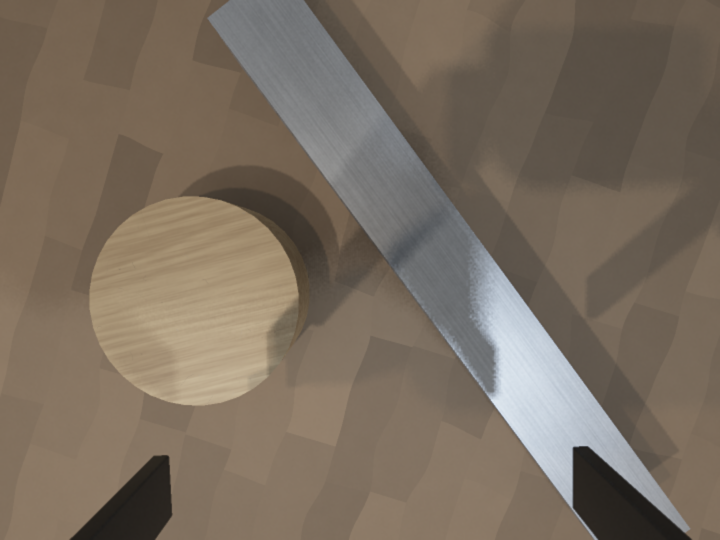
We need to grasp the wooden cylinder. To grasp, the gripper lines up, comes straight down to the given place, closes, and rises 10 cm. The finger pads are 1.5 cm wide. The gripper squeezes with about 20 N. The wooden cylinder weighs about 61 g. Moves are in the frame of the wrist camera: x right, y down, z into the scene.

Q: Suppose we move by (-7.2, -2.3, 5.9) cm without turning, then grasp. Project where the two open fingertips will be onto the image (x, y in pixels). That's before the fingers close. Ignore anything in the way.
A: (42, 342) and (292, 336)

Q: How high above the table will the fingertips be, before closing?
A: 1.1 cm

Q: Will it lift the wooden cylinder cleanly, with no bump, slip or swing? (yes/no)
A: no

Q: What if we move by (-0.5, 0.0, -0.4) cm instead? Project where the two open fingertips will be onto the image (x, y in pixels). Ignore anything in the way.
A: (142, 492) and (554, 483)

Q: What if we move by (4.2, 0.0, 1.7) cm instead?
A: (355, 453) and (696, 445)

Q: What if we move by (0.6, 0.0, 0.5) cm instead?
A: (204, 474) and (584, 466)

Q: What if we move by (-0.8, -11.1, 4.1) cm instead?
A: (200, 77) and (484, 68)

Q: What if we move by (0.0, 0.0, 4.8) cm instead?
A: (232, 415) and (503, 409)
